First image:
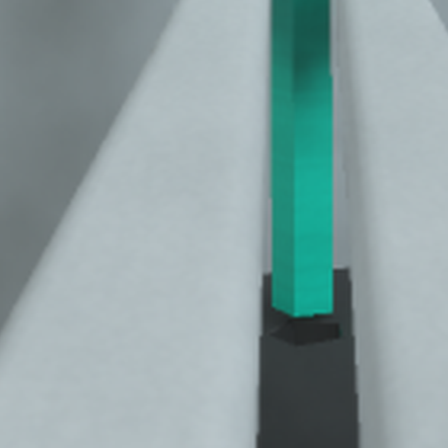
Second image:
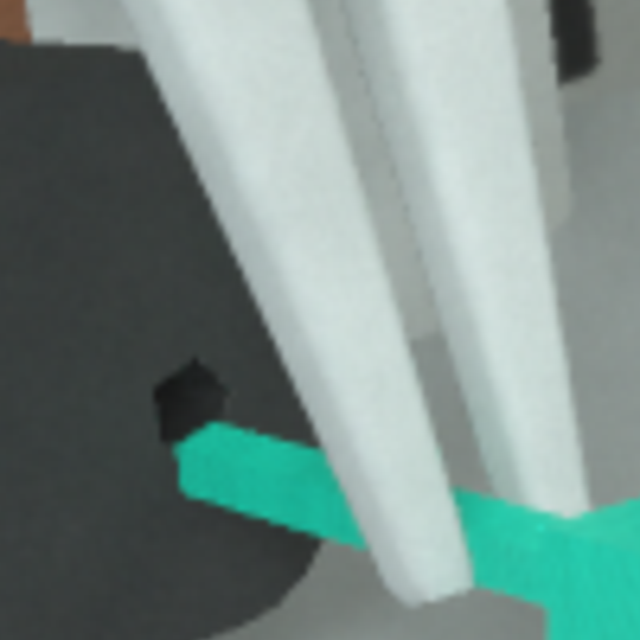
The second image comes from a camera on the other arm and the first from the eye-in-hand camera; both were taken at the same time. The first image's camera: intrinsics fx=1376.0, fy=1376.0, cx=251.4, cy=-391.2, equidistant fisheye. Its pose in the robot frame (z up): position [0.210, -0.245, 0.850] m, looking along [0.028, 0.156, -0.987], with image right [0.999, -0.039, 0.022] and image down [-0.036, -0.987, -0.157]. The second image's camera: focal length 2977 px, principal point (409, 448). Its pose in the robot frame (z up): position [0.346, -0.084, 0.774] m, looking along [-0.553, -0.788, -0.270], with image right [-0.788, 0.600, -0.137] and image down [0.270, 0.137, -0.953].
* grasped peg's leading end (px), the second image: (207, 462)
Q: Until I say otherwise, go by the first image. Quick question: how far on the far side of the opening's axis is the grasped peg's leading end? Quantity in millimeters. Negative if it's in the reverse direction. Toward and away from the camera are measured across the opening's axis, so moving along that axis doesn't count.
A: +4.9
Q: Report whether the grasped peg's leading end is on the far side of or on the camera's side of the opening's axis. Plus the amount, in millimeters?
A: 4.9 mm to the far side
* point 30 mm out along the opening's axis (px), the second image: (398, 454)
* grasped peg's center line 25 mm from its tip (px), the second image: (369, 510)
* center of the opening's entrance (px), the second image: (191, 406)
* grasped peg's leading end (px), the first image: (305, 306)
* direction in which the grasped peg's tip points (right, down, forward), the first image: [0.01, 0.99, -0.16]
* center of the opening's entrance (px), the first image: (307, 331)
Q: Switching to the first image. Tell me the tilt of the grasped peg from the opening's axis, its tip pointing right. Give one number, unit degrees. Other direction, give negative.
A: -2
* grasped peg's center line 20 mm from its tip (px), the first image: (304, 130)
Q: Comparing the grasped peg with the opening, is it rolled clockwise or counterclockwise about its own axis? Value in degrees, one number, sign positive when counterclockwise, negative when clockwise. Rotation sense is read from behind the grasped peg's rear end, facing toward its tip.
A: -3
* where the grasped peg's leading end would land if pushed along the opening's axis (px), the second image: (199, 460)
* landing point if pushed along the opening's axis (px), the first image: (305, 315)
